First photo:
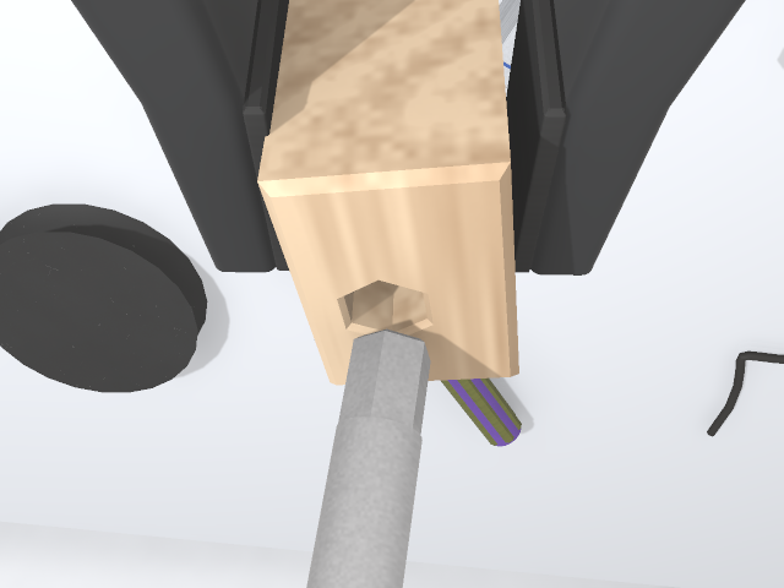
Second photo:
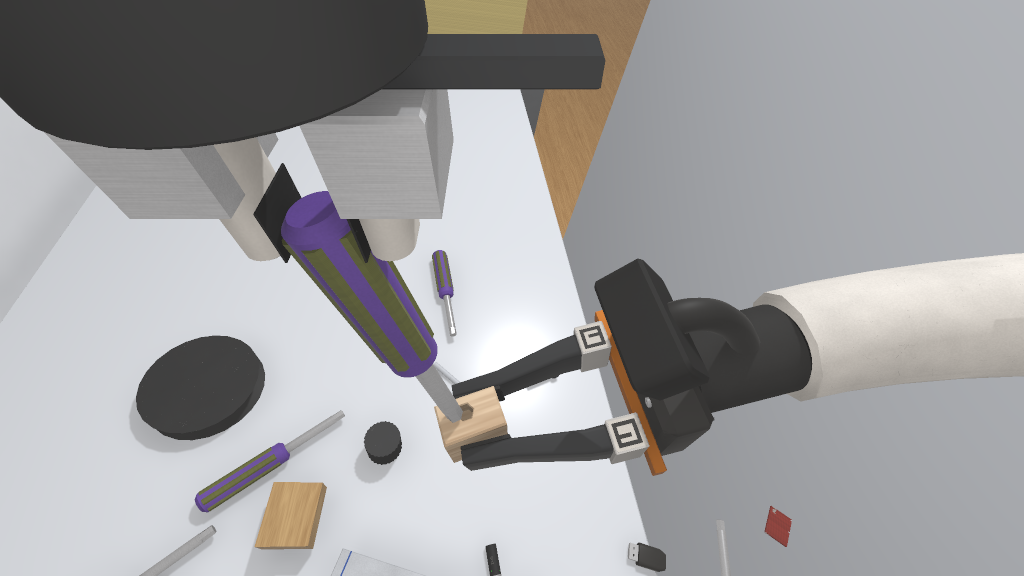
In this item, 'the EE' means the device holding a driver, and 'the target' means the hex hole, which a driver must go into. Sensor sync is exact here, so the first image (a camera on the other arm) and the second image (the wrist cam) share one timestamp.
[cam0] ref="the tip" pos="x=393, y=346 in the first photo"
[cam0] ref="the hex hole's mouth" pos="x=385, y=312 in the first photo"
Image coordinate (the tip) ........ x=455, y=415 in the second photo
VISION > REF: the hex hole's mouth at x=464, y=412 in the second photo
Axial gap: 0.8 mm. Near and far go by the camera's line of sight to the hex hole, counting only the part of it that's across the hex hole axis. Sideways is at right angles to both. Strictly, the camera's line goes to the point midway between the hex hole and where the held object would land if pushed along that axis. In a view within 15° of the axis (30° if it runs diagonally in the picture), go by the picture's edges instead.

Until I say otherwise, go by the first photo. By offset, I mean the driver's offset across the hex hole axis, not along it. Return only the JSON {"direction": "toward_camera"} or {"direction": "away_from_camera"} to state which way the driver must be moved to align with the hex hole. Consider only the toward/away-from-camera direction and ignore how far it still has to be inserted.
{"direction": "toward_camera"}
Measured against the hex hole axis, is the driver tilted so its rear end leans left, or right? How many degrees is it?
6° left
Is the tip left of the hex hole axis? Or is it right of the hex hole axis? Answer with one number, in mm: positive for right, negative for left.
0.9
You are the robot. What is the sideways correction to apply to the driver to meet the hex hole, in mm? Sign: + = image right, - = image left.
-0.9 mm
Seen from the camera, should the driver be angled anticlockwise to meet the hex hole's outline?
No
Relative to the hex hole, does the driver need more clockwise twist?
Yes.
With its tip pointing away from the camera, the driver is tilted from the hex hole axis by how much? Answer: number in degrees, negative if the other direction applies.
-7
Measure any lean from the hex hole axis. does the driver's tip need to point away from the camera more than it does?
yes
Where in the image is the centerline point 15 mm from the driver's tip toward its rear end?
x=371, y=482
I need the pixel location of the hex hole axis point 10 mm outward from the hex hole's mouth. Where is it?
x=382, y=396
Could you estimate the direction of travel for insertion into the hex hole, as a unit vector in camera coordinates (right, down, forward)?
[0.03, -0.79, 0.61]
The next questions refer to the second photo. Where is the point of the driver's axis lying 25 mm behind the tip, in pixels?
x=441, y=394
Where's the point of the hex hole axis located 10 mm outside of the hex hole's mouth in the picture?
x=462, y=405
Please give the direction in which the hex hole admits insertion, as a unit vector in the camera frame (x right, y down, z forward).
[0.01, 0.56, 0.83]
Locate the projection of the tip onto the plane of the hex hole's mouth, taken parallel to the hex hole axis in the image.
x=455, y=415
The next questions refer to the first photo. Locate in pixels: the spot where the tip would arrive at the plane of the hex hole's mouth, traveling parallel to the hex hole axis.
x=393, y=340
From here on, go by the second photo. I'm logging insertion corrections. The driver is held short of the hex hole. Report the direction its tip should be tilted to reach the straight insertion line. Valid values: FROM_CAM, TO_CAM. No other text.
FROM_CAM
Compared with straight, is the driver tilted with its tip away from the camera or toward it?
It's tilted with its tip toward the camera.
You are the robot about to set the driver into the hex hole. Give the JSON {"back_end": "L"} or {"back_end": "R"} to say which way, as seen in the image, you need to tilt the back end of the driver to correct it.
{"back_end": "R"}
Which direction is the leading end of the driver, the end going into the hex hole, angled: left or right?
right
